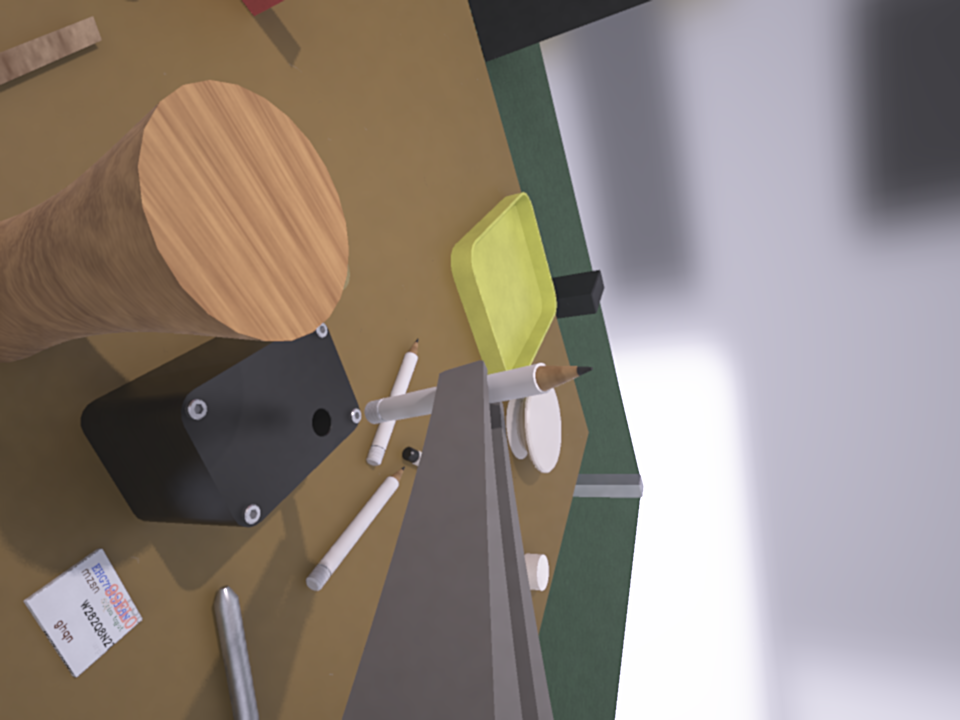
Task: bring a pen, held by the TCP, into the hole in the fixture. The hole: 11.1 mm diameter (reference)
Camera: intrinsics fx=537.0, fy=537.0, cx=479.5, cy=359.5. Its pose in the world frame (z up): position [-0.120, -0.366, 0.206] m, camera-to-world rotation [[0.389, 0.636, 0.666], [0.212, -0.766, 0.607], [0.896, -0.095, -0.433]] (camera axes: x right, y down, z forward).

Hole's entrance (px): (322, 422)
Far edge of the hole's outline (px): (331, 421)
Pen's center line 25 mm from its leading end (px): (414, 404)
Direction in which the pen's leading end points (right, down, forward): [-0.73, 0.18, 0.66]
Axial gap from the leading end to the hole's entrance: 0.0241 m
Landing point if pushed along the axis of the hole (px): (324, 415)

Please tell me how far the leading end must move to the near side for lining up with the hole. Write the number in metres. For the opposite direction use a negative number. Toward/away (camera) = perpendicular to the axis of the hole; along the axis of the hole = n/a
0.0013

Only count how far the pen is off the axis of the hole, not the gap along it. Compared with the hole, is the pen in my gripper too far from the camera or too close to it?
It's too far from the camera.

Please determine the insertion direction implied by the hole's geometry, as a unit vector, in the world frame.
[0.00, 0.00, -1.00]

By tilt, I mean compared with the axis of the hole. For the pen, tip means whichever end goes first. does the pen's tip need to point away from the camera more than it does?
no

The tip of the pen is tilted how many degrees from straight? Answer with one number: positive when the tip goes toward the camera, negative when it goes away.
-17°

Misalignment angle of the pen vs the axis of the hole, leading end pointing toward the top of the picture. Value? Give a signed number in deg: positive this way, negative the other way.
-5

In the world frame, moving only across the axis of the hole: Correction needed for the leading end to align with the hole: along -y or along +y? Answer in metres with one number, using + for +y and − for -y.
-0.0028

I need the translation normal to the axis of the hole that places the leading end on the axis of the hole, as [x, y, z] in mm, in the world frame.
[0.5, -2.8, 0.0]

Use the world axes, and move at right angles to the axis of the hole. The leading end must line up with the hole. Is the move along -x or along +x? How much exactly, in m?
+x, 0.0005 m
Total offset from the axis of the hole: 0.0029 m
